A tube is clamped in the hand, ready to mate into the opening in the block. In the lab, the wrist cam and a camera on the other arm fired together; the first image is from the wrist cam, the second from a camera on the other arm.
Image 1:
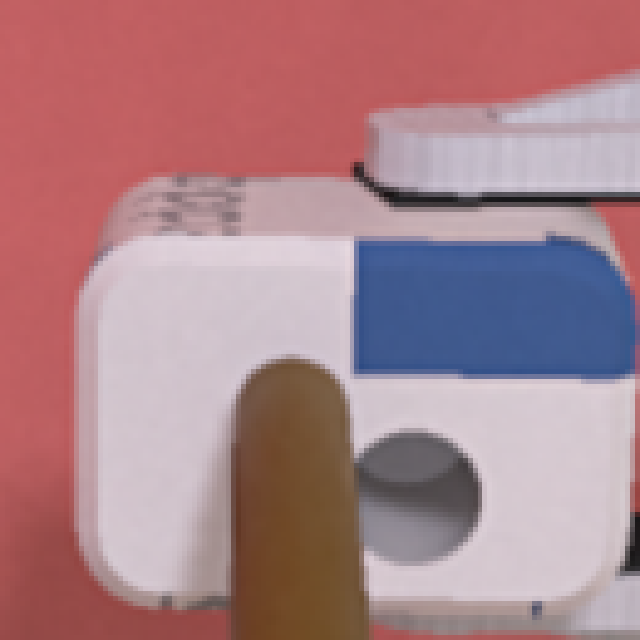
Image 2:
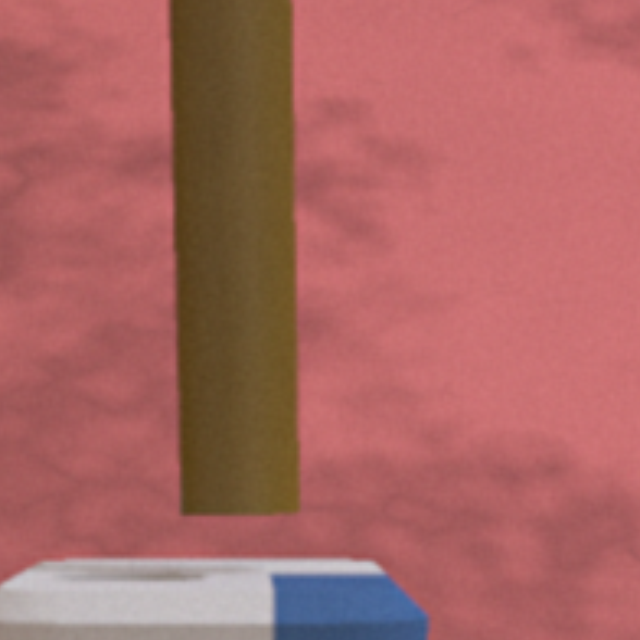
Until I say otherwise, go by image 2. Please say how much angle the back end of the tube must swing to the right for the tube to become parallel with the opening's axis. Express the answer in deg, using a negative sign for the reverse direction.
1

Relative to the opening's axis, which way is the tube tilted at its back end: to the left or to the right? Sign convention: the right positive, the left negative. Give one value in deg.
-1

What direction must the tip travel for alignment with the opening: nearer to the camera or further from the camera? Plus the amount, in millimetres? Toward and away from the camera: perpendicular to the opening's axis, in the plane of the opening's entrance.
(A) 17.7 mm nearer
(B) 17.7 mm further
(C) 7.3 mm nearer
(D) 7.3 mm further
C

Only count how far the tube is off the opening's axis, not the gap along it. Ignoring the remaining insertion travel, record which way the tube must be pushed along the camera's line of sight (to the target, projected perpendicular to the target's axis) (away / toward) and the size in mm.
Toward, 7.3 mm

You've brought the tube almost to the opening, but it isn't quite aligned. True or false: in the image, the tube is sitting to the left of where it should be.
False

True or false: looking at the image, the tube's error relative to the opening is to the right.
True
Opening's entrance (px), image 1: (412, 498)
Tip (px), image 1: (291, 414)
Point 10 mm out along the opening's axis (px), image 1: (415, 544)
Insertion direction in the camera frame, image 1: [0.01, -0.34, 0.94]
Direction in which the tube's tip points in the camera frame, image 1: [-0.01, -0.36, 0.93]
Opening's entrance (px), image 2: (130, 577)
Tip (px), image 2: (240, 513)
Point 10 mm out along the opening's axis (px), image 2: (129, 393)
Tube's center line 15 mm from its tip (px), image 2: (235, 248)
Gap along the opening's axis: 3.3 mm
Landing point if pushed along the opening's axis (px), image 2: (240, 570)
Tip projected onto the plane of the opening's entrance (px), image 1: (292, 401)
